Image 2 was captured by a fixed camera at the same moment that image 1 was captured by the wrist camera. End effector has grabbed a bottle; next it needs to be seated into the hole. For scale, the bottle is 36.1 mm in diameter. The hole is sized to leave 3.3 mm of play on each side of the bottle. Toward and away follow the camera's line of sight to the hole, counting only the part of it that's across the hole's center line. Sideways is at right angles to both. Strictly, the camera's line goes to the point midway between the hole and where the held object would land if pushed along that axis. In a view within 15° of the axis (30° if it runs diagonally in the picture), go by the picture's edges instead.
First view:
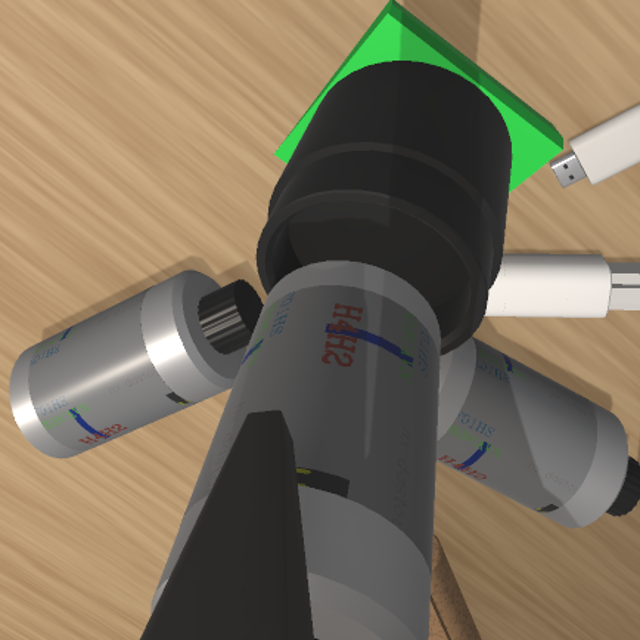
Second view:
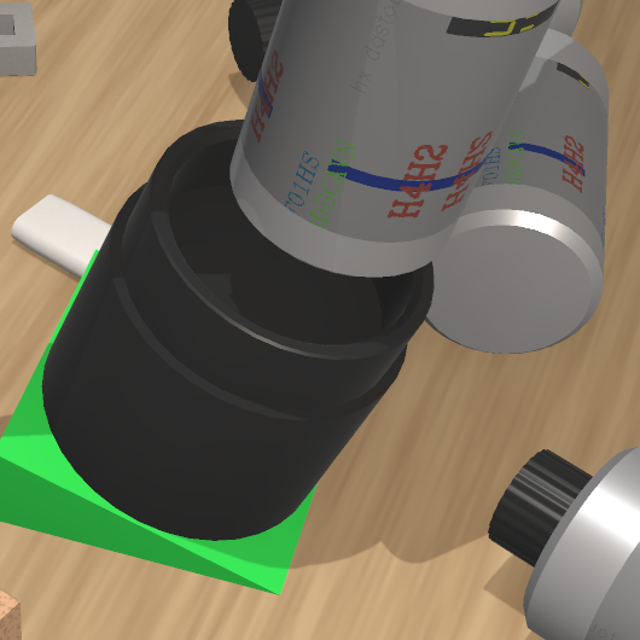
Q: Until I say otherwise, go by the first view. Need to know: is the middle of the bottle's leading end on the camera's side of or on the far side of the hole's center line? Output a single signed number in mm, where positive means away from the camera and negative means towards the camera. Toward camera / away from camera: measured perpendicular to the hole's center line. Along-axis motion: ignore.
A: 3

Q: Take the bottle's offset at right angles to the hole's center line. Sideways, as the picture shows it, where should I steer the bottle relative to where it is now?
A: Further right

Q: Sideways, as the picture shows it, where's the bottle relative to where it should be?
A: Too far left

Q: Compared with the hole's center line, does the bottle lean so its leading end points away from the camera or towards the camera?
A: away
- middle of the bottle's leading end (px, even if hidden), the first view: (350, 326)
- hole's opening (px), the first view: (366, 285)
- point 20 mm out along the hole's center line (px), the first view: (343, 360)
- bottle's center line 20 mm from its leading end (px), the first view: (335, 403)
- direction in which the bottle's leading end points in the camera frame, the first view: [0.18, -0.51, 0.84]
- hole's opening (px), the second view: (295, 233)
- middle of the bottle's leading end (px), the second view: (338, 202)
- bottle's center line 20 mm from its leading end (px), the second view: (377, 104)
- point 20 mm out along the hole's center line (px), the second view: (349, 147)
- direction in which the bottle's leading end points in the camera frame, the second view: [-0.21, 0.62, 0.76]
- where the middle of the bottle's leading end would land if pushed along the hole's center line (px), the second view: (315, 239)
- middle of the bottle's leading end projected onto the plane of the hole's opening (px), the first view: (360, 294)

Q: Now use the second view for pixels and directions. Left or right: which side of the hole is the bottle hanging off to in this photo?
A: right

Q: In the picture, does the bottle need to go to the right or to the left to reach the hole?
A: It needs to go to the left.
